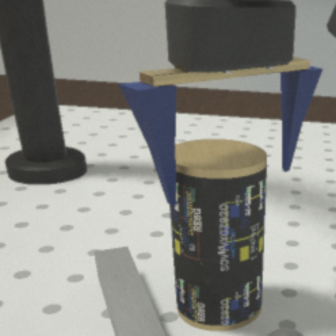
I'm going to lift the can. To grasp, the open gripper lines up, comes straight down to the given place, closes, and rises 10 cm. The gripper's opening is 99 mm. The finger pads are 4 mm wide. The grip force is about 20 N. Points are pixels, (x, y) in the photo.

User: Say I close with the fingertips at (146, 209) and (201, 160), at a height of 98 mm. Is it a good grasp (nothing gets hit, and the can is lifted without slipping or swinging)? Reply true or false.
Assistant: false
